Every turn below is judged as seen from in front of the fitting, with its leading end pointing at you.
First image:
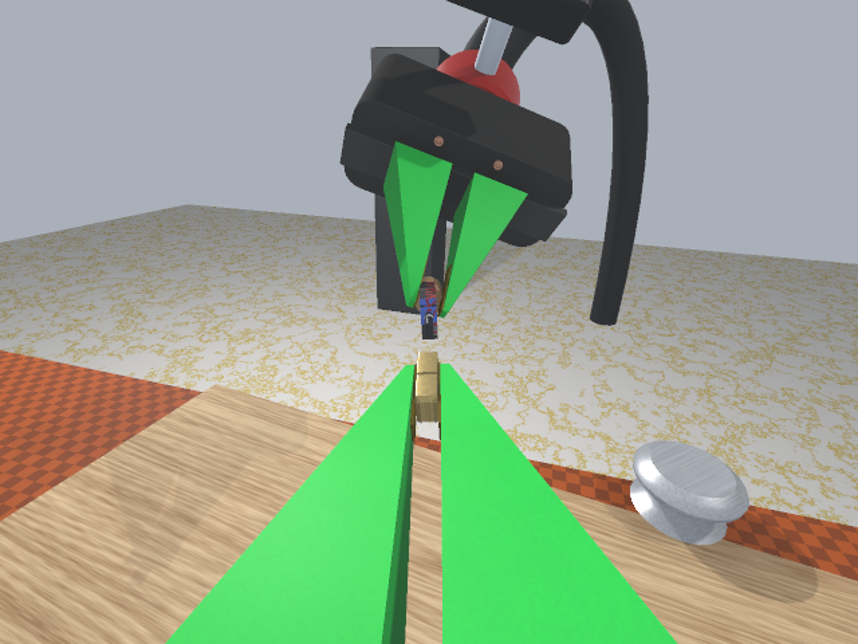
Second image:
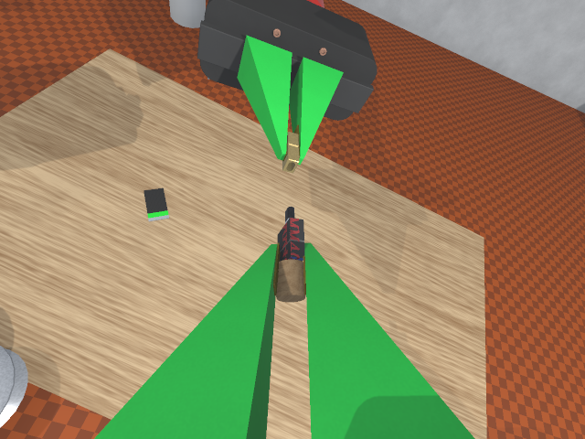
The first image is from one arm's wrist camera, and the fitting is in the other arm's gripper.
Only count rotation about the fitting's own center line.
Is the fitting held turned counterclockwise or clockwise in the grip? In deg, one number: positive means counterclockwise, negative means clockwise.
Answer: 23.5
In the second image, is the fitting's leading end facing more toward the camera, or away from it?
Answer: Away
